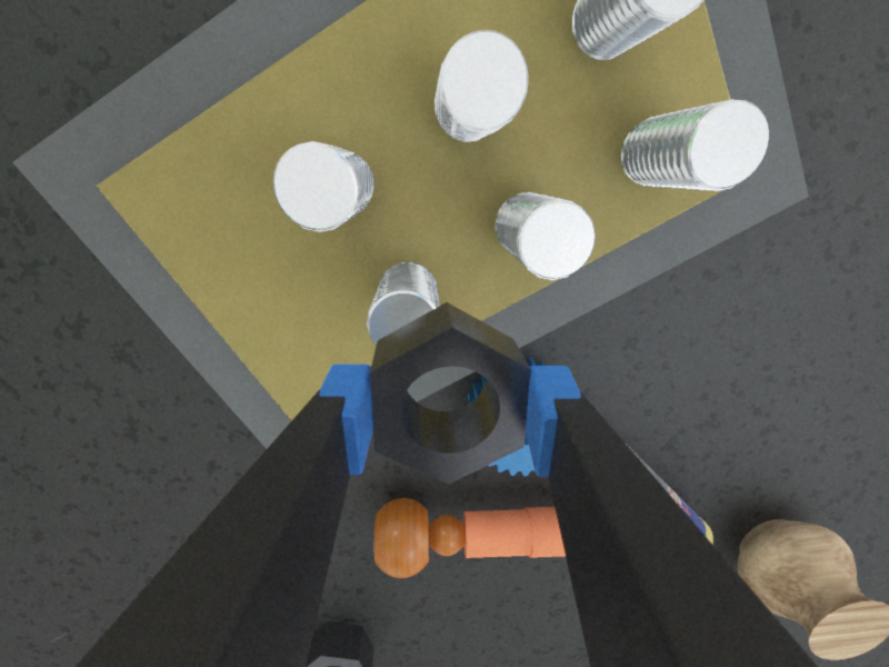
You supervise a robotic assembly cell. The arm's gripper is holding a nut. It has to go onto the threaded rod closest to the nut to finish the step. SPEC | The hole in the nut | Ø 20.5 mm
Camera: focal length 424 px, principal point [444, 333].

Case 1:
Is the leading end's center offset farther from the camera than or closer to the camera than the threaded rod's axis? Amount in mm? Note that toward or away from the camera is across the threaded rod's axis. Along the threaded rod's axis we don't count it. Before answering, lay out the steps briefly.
Leading end at [445, 374], threaded rod at [404, 326]
Gap along the axis ≈ 12.2 mm
Pushed straight on, it lands at [443, 354]
Its miss has a component of 28.4 px farther from the camera
Scale that way ≈ 3.49 px/mm
Offset = 28.4 / 3.49 = 8.1 mm
So: 8.1 mm farther

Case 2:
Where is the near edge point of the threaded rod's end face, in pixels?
[402, 293]

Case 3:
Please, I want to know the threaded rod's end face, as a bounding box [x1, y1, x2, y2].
[369, 293, 438, 357]

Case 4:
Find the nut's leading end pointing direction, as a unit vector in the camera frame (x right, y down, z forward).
[-0.06, -0.36, 0.93]
